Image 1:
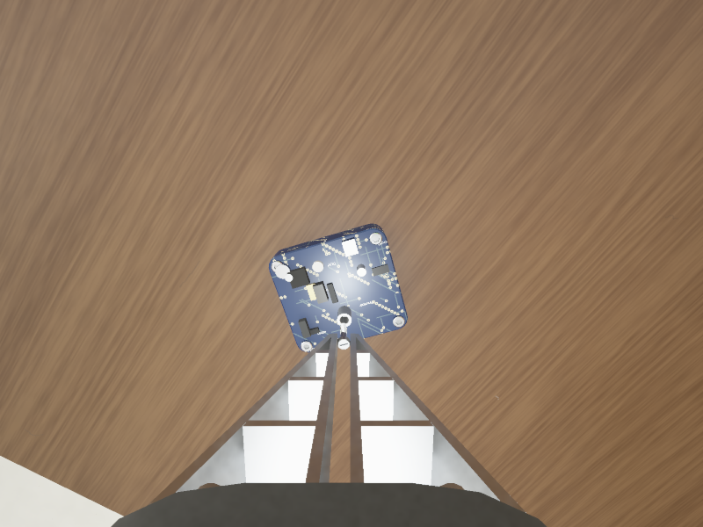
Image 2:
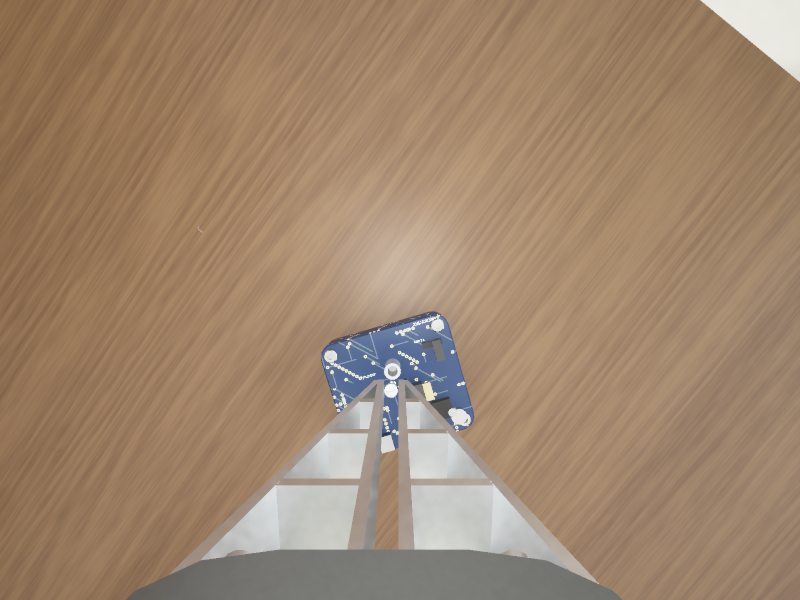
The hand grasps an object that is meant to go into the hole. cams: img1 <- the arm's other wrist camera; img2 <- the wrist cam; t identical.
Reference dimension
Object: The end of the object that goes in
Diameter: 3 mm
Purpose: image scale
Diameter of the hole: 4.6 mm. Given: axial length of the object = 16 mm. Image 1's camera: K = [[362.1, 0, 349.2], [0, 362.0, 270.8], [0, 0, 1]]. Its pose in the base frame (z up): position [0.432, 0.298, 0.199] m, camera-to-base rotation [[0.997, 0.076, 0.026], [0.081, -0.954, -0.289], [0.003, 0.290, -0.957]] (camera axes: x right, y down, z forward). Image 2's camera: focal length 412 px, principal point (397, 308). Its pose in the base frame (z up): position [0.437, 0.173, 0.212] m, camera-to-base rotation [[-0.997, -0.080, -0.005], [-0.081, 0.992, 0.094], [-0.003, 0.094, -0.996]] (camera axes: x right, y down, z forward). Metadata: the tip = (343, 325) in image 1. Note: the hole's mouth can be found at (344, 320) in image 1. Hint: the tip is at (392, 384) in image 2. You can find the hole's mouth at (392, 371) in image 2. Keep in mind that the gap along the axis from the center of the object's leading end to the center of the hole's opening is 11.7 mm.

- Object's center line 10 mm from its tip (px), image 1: (343, 336)
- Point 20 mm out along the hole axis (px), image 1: (343, 338)
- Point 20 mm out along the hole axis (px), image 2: (391, 383)
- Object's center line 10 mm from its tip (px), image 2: (391, 388)
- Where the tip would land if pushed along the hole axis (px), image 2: (393, 377)
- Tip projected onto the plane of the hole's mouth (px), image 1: (343, 315)
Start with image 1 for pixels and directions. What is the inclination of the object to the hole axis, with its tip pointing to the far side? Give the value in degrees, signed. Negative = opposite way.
-7
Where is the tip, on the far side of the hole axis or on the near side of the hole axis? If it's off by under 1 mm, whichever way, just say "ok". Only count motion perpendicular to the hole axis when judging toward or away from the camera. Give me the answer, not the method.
Near side
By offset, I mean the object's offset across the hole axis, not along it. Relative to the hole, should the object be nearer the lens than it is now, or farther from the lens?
Farther
